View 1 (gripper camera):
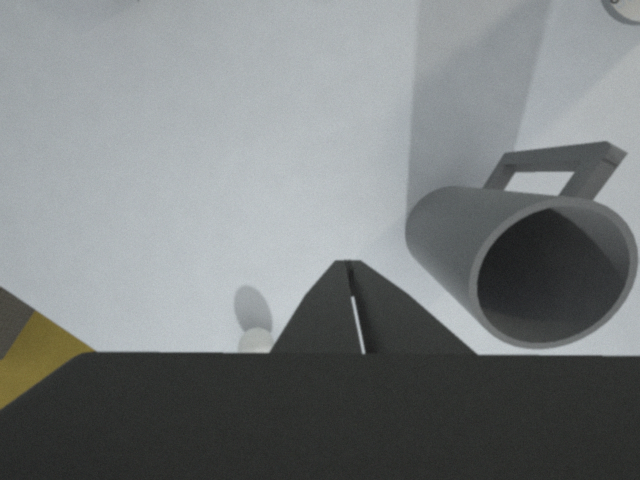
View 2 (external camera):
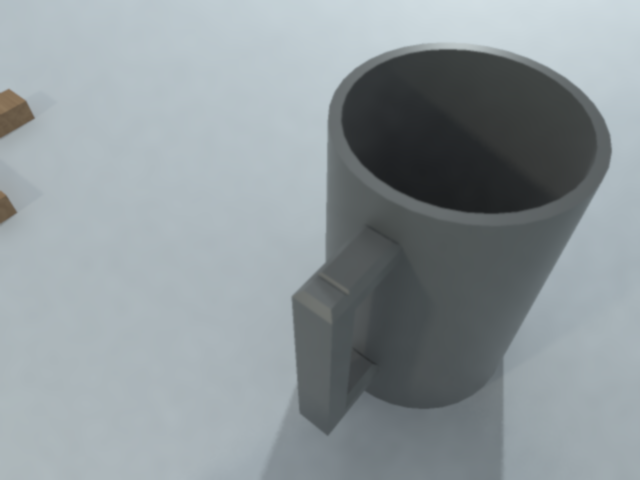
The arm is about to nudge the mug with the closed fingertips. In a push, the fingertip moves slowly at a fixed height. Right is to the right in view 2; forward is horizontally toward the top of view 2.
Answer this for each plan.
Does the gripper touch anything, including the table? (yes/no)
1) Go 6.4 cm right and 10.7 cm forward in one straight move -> no
